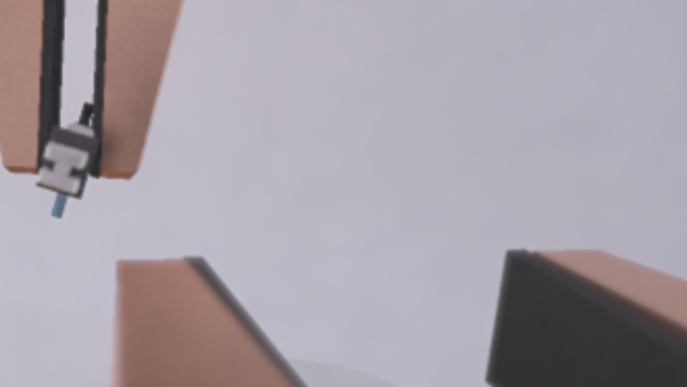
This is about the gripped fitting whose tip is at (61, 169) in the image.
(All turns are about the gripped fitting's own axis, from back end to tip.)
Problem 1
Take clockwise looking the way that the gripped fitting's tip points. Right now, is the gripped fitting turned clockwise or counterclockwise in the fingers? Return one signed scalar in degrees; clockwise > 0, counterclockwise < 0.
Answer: -14
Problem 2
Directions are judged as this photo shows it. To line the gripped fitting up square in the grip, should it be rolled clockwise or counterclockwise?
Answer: Counterclockwise
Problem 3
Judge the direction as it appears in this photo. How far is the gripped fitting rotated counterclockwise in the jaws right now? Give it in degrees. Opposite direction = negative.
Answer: -14
